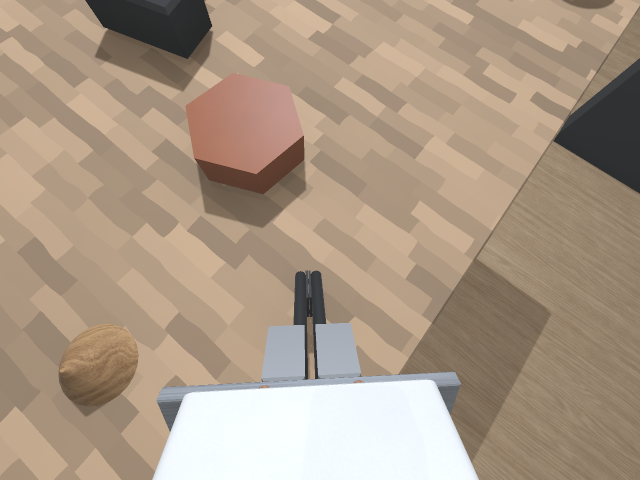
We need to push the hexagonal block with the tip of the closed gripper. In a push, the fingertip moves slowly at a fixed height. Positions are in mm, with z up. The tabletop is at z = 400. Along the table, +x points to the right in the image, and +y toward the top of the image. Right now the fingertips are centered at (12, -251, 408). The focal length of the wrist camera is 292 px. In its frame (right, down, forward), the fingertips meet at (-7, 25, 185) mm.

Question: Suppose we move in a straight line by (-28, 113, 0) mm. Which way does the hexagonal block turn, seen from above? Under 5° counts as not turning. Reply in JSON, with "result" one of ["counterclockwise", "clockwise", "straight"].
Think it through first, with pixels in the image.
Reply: The push goes from (308, 279) to (273, 128).
In the image, it goes mostly up.
The center of mass is at (248, 134). Projected to the push's height, it's at (250, 139).
The push's line passes right of the center of mass.
Pushing up, right of the center of mass, turns it counterclockwise.
Answer: {"result": "counterclockwise"}
